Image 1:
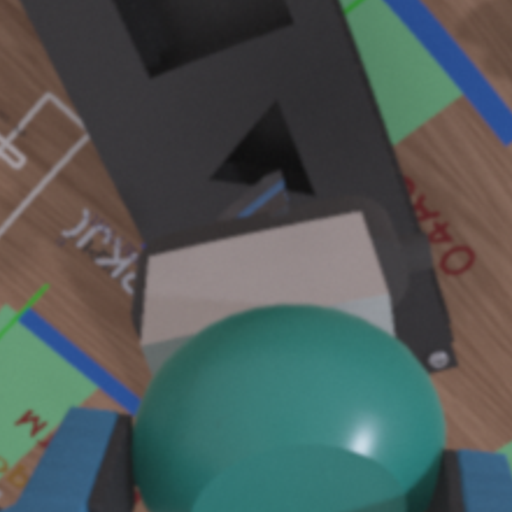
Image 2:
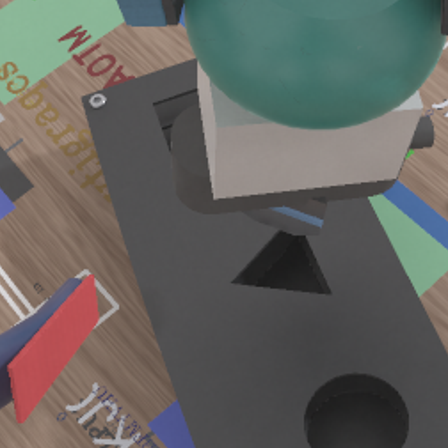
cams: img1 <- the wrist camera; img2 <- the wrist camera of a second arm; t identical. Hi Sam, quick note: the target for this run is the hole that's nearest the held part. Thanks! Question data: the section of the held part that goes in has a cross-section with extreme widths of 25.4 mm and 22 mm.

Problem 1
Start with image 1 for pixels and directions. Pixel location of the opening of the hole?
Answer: x=266, y=159
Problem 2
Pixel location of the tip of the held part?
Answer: x=257, y=200
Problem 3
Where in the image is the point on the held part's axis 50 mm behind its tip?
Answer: x=271, y=310
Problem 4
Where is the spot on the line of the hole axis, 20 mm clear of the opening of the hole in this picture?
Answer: x=259, y=185
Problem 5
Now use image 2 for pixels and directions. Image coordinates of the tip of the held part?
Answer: x=279, y=217
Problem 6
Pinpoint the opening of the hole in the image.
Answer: x=285, y=262
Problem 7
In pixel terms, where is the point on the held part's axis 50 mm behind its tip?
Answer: x=296, y=120
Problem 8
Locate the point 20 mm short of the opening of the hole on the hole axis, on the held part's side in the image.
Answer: x=280, y=230
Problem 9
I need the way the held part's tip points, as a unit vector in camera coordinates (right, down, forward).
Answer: [-0.16, 0.52, 0.84]
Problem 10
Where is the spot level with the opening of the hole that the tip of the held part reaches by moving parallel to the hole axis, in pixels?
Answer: x=286, y=264
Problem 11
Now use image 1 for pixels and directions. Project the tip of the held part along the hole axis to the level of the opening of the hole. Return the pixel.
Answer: x=268, y=160
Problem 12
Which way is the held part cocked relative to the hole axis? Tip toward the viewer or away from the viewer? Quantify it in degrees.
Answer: Toward, 1 deg
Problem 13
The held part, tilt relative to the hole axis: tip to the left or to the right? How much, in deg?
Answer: Left, 10 deg
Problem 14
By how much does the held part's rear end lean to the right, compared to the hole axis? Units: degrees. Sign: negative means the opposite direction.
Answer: 10
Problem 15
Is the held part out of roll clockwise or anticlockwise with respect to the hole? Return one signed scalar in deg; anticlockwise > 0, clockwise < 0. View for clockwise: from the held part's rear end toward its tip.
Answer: -11
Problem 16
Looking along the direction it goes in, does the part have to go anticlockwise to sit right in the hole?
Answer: Yes
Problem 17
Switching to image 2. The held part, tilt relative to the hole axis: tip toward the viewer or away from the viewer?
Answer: Away
